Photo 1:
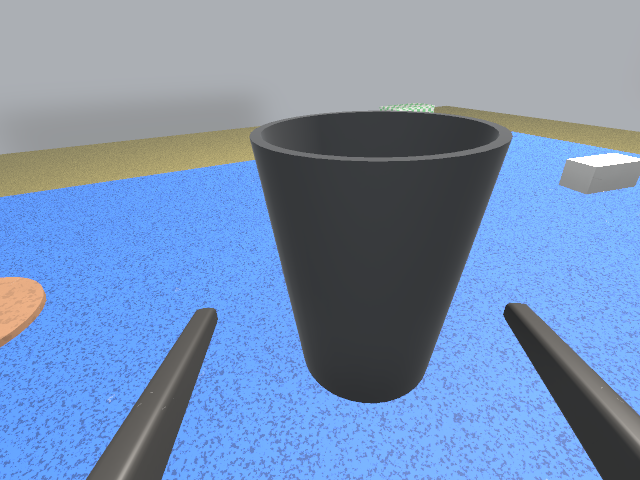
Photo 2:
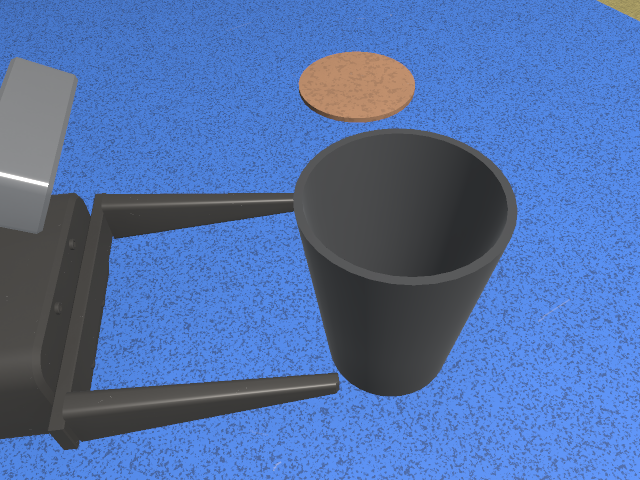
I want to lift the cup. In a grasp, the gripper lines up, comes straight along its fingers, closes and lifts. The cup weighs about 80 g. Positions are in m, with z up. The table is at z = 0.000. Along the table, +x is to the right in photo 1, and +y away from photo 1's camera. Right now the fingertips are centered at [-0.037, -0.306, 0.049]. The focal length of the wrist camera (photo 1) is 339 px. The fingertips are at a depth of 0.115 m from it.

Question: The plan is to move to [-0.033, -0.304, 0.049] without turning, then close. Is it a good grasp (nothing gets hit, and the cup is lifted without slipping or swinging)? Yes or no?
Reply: No

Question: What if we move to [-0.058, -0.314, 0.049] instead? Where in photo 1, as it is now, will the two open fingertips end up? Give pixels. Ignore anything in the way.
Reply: [143, 332] and [447, 328]

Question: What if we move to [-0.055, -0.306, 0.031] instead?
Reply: [178, 354] and [443, 351]
